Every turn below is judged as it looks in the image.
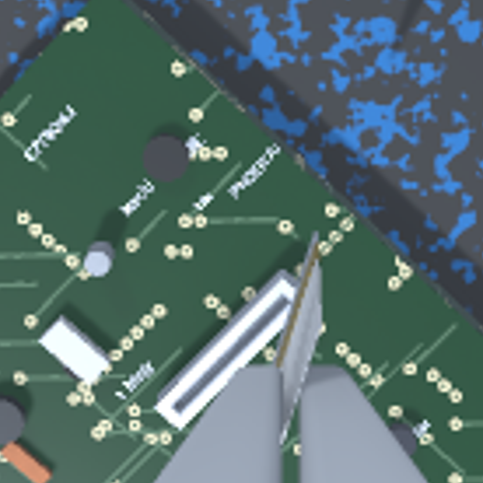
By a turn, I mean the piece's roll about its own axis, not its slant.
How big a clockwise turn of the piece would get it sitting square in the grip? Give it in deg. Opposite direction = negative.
-16.9
